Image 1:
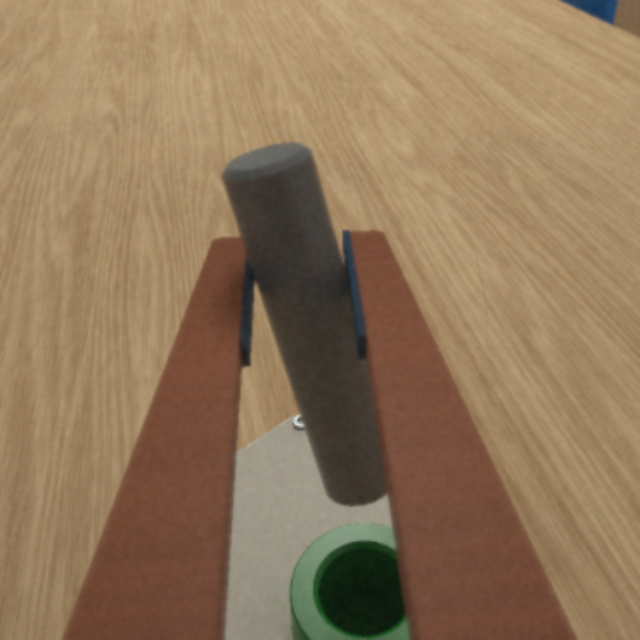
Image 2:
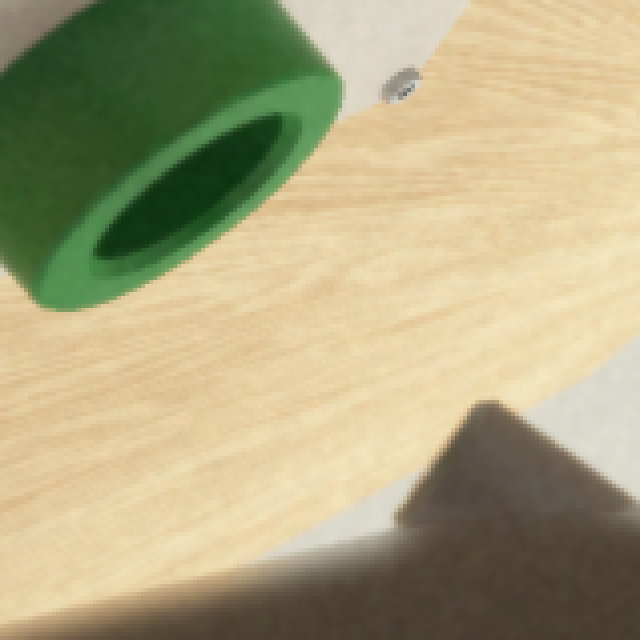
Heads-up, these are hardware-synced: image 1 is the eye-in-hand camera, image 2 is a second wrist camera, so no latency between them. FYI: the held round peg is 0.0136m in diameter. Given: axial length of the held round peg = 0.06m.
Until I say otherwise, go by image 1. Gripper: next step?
Swing the held round peg's tail end 14° right and 8° closer to the camera, pivoting on its tip. Shift the held round peg 3 mm closer to the camera. Then push it straight in.
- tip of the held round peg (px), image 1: (363, 481)
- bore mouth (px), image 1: (364, 586)
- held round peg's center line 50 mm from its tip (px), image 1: (284, 221)
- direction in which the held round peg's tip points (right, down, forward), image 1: [0.24, 0.90, 0.36]
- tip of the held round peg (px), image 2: (434, 458)
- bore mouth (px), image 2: (197, 196)
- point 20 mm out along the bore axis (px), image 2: (375, 404)
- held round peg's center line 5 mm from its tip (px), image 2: (487, 495)
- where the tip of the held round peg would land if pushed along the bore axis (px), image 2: (211, 198)
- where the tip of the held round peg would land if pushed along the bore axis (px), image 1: (362, 573)
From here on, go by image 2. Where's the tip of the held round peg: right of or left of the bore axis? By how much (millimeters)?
right, 1 mm
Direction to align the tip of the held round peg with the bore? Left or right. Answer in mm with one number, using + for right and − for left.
-1
